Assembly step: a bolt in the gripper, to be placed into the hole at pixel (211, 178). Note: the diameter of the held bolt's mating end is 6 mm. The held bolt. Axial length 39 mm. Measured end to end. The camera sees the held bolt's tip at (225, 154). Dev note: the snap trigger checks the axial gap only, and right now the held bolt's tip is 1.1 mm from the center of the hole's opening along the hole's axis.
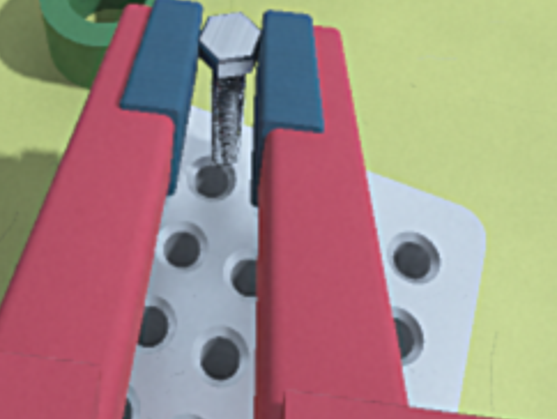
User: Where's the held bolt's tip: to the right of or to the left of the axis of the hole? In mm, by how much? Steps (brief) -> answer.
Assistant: Tip at (225, 154), hole at (211, 178)
Gap along the axis ≈ 1.1 mm
Pushed straight in, it lands at (225, 156)
Its miss has a component of 11.7 px right
Scale that way ≈ 5.24 px/mm
Offset = 11.7 / 5.24 = 2.2 mm
Answer: Right, 2.2 mm

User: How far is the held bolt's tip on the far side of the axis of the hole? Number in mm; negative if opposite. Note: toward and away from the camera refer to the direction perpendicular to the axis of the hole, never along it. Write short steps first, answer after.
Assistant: Tip at (225, 154), hole at (211, 178)
Gap along the axis ≈ 1.1 mm
Pushed straight in, it lands at (225, 156)
Its miss has a component of 22.6 px to the far side
Scale that way ≈ 4.81 px/mm
Offset = 22.6 / 4.81 = 4.7 mm
Answer: 4.7

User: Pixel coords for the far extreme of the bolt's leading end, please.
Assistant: (226, 140)

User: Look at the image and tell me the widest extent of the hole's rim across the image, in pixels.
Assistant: 36 px

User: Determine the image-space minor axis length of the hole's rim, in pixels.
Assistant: 33 px

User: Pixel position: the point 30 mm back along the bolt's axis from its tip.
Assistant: (229, 67)

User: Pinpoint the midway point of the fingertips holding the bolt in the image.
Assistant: (229, 43)
